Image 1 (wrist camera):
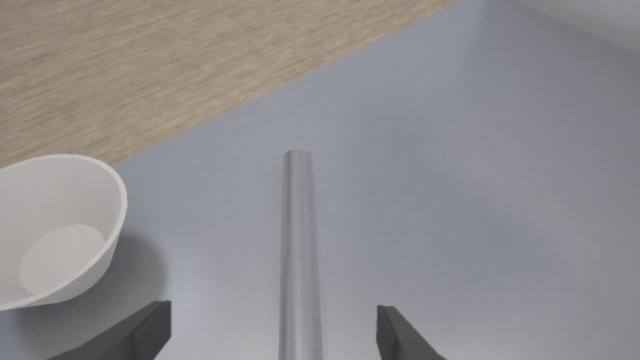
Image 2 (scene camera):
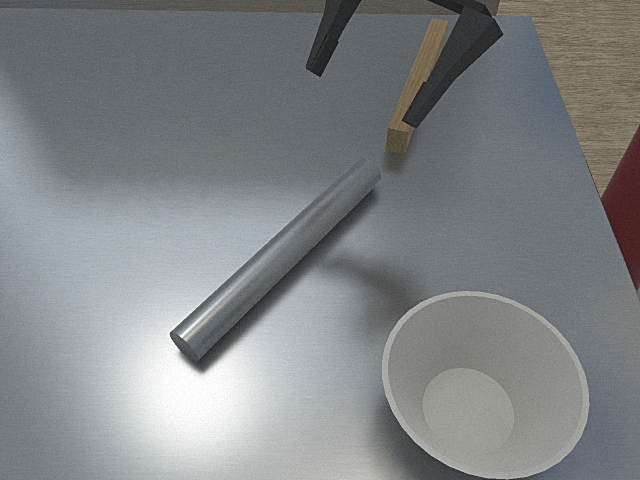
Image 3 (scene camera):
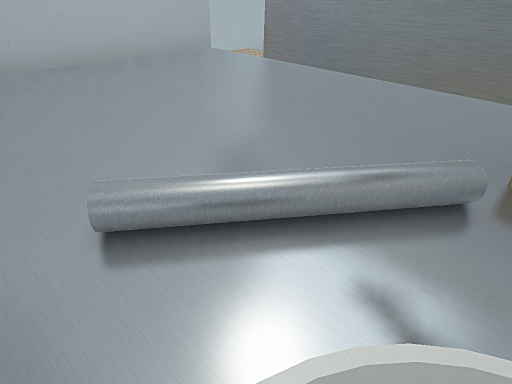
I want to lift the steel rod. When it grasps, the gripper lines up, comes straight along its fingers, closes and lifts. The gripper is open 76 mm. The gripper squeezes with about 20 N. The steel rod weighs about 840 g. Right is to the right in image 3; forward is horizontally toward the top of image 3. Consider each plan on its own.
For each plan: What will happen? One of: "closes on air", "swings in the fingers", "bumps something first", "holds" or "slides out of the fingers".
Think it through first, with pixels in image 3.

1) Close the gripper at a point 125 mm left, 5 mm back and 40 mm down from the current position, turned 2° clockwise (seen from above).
Open fingertips: [195, 63] and [174, 107]
Their height above the table: 71 mm
Way in: clear.
Between the pads: nothing. They close 58 mm to the side of it.
Answer: closes on air

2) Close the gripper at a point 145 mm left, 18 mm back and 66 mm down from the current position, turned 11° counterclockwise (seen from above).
Open fingertips: [141, 118] and [141, 191]
Their height above the table: 45 mm
Way in: clear.
Between the pads: nothing. They close 21 mm short of it.
Answer: closes on air
